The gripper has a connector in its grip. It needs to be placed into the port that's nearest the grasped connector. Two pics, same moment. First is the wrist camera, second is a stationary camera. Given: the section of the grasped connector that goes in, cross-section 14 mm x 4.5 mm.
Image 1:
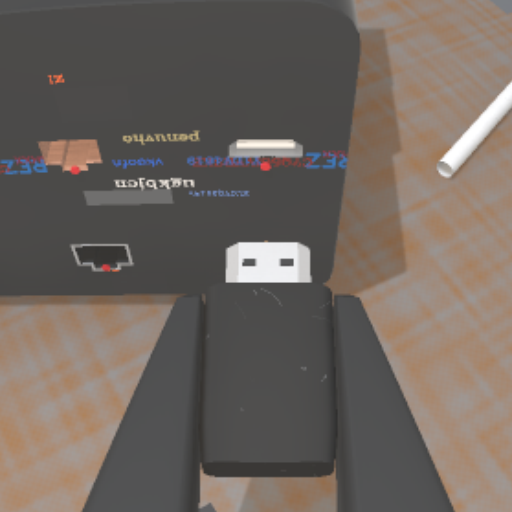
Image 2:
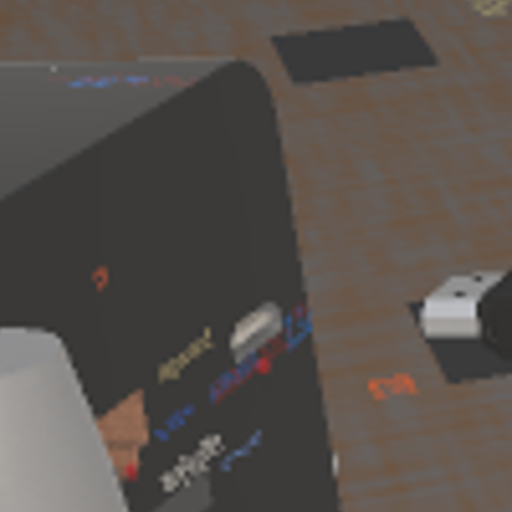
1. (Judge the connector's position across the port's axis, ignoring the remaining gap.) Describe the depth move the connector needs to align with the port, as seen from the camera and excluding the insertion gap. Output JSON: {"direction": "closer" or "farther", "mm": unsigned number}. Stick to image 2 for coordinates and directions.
{"direction": "farther", "mm": 0.6}
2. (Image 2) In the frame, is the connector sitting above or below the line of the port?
Above
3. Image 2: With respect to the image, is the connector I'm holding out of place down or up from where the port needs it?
up
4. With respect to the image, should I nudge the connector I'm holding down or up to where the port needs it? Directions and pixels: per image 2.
down
